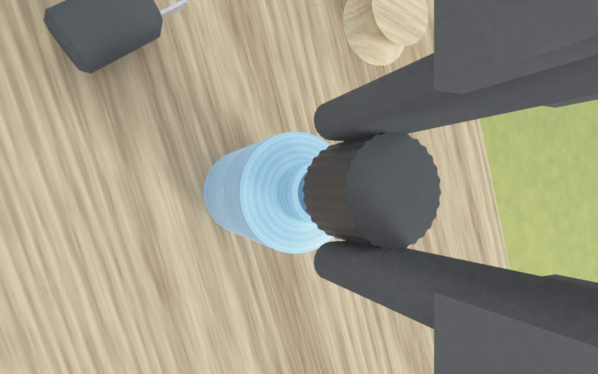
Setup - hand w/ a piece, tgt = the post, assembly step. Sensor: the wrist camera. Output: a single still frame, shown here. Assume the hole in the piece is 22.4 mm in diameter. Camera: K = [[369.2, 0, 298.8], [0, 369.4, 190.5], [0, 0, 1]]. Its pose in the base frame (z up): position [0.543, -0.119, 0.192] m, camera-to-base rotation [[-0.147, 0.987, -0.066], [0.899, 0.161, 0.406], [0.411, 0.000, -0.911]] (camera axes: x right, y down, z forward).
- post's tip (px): (321, 192)
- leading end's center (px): (346, 190)
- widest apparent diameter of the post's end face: 62 px
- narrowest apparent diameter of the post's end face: 54 px
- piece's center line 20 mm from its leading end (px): (393, 190)
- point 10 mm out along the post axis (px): (337, 192)
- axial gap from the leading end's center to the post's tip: 18 mm
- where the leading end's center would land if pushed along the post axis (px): (315, 190)

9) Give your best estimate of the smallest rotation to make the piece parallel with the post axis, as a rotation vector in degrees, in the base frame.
[0, 0, 0]

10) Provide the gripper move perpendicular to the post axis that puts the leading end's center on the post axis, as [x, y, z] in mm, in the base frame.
[0.3, 2.3, 0.0]

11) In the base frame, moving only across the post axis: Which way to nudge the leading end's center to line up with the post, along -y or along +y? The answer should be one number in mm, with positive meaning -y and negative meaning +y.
-2

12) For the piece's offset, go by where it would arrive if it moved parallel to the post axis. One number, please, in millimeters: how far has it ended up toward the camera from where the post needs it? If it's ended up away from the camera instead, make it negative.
+2 mm

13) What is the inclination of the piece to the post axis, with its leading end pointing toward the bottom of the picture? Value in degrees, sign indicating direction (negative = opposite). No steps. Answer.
0

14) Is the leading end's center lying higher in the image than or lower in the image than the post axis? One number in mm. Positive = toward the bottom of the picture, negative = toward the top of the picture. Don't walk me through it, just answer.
-1

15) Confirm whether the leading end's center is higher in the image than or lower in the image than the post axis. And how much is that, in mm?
higher, 1 mm
